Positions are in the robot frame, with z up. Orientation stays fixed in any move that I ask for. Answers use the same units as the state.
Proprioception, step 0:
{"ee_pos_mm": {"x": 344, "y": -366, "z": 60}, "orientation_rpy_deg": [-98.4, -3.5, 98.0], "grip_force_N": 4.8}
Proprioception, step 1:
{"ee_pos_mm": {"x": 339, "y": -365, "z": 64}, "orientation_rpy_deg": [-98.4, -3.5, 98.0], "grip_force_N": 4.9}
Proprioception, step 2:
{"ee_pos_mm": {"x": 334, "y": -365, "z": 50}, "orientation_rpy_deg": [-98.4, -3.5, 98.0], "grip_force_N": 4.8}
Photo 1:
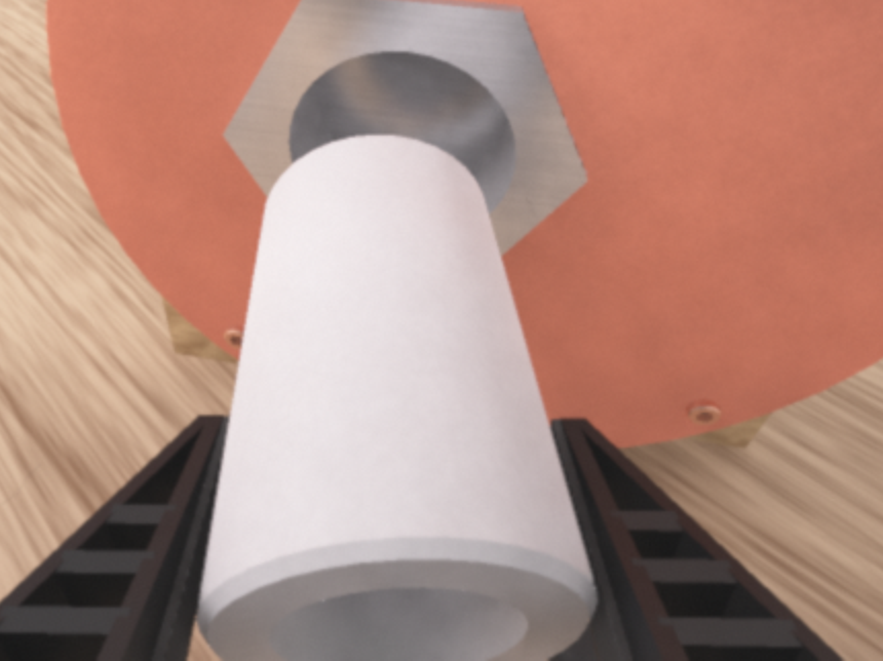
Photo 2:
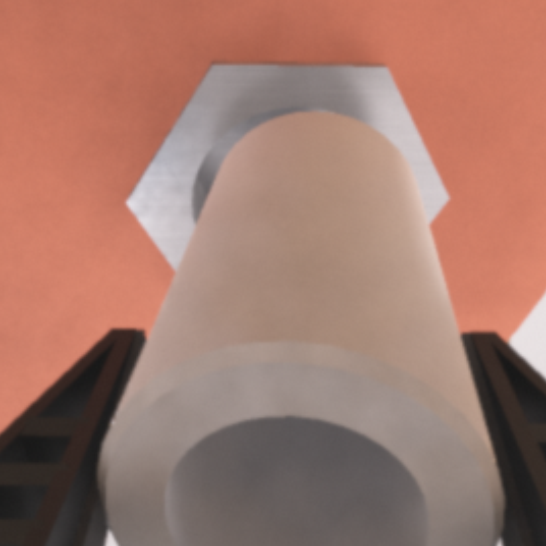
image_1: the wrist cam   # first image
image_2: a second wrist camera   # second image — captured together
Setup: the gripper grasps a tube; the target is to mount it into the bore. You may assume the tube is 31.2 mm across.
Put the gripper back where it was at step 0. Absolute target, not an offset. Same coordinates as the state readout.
{"x": 344, "y": -366, "z": 60}
